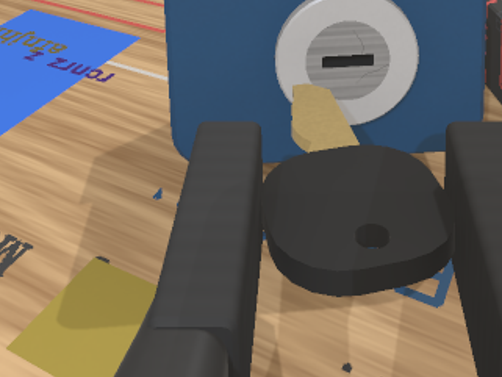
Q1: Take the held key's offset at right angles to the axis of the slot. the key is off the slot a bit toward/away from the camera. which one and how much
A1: away, 0.8 mm

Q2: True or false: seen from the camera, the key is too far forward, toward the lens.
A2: False

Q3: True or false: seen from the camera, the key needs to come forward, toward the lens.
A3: True

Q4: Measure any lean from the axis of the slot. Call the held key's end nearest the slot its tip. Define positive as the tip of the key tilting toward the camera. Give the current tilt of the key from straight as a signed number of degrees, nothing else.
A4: -4

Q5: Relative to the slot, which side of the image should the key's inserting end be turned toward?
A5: Right

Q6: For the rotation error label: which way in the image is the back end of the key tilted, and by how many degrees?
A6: Right, 9°

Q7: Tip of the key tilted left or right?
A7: Left

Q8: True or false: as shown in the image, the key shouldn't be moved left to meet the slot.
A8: True

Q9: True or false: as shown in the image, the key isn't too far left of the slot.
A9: False
